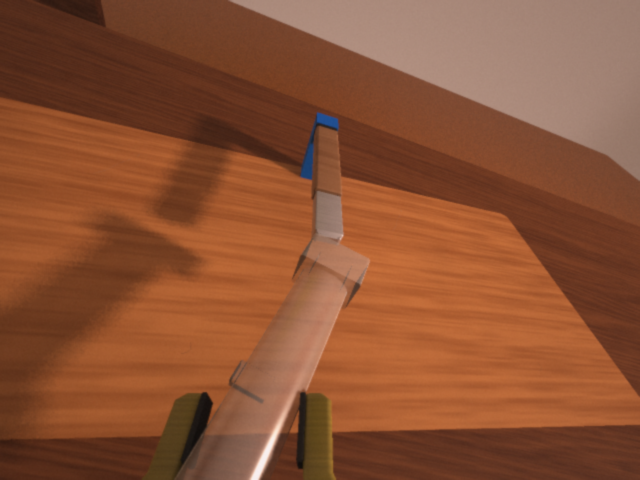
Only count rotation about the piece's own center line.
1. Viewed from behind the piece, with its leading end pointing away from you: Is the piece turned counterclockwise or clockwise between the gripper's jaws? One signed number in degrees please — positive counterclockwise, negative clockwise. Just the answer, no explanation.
-17
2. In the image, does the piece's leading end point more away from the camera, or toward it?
away
